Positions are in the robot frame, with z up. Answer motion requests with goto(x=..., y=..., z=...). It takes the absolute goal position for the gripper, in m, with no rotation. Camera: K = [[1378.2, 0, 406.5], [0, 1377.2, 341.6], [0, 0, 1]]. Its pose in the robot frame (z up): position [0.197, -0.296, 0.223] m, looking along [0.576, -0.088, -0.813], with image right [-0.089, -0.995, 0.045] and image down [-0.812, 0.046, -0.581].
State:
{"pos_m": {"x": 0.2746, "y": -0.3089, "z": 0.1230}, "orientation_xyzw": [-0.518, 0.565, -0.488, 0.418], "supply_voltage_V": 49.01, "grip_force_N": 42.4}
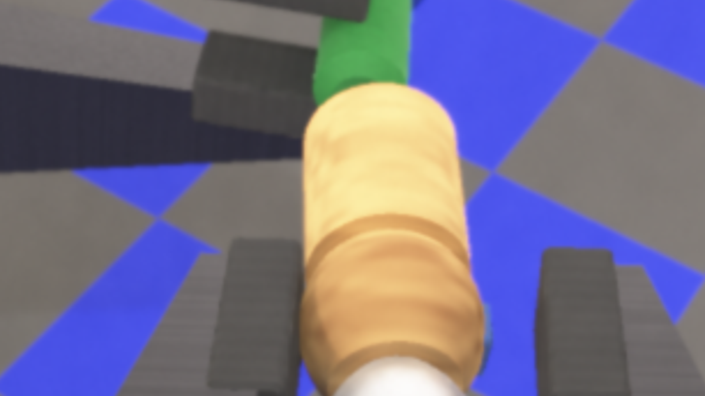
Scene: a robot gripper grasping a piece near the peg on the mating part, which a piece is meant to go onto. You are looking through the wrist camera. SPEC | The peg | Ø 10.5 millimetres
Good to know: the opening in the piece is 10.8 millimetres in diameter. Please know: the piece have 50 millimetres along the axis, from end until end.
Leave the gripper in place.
goto(x=0.2746, y=-0.3089, z=0.1230)
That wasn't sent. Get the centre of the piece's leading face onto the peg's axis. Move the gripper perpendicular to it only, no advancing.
goto(x=0.2744, y=-0.3063, z=0.1202)
